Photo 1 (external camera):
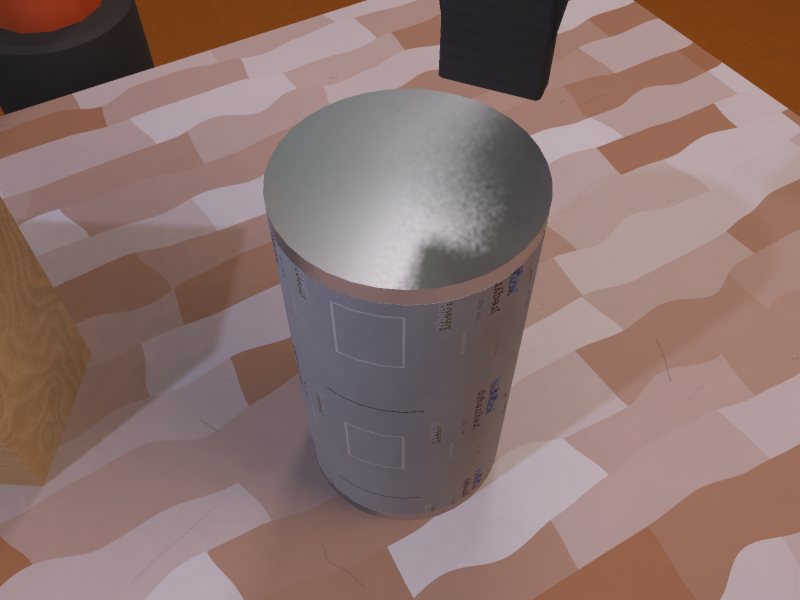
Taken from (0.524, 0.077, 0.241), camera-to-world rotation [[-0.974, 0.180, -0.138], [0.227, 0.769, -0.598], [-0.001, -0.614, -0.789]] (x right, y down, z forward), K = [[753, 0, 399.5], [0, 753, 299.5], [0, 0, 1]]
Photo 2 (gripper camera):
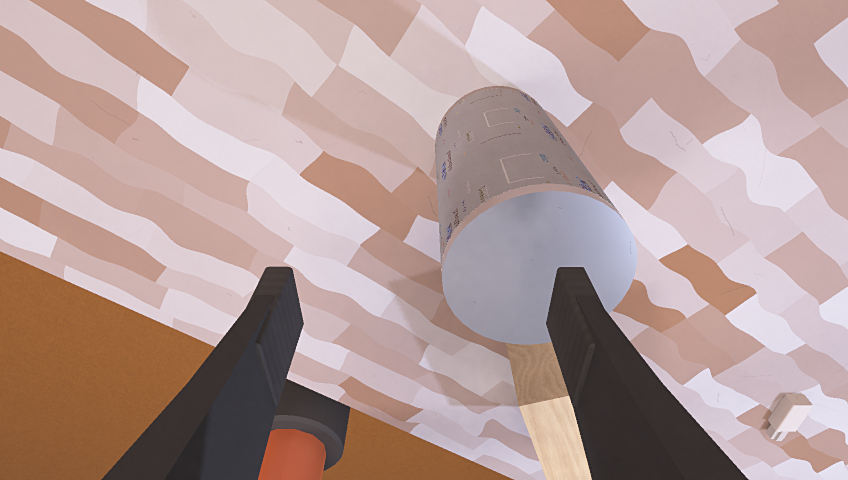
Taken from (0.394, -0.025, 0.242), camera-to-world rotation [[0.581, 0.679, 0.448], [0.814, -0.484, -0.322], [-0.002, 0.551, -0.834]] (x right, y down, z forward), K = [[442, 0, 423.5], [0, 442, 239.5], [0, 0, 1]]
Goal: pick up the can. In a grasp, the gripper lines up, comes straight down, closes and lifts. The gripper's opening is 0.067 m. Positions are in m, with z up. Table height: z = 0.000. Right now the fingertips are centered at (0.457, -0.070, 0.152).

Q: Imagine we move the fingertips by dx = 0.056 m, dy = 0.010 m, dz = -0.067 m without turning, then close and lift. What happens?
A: It's held firmly, and lifts cleanly.

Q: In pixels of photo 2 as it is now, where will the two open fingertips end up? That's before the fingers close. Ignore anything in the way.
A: (441, 265) and (593, 265)

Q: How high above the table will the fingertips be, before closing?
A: 0.085 m
